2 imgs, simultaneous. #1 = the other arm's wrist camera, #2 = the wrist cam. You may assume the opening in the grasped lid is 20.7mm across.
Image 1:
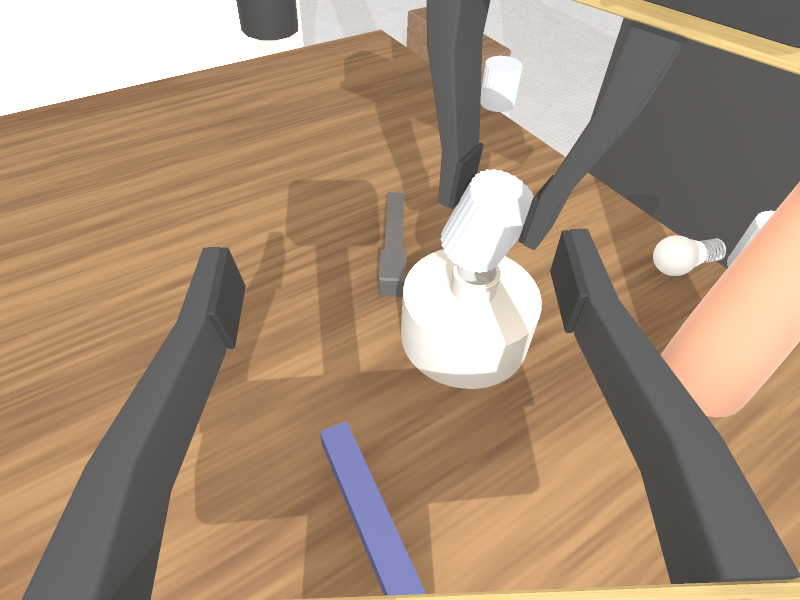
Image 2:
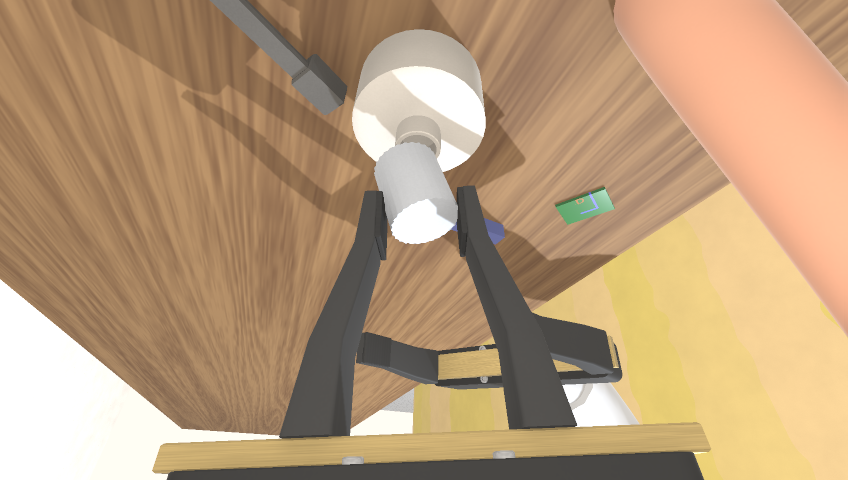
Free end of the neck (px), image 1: x=476, y=270
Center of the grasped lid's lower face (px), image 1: x=471, y=245
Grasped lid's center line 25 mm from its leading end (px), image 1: x=498, y=204
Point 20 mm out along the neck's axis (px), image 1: x=484, y=233
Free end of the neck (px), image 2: x=417, y=149
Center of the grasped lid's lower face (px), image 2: x=405, y=167
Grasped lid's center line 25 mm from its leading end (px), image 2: x=422, y=213
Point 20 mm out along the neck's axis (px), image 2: x=416, y=184
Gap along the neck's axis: 11.0 mm
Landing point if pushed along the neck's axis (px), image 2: x=406, y=148
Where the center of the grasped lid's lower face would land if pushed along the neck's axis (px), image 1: x=467, y=265
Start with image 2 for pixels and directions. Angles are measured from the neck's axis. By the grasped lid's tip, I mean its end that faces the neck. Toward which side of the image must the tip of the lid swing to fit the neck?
Right
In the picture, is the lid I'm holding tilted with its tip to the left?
Yes
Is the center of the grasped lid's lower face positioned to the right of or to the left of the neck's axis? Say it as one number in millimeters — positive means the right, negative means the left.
-4.6
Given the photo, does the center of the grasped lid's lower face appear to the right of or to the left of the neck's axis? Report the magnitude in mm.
Left, 4.6 mm
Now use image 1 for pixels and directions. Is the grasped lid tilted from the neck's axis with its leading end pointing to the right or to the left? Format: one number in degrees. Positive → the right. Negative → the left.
-16
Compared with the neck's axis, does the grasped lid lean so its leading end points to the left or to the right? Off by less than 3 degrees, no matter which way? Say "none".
Left
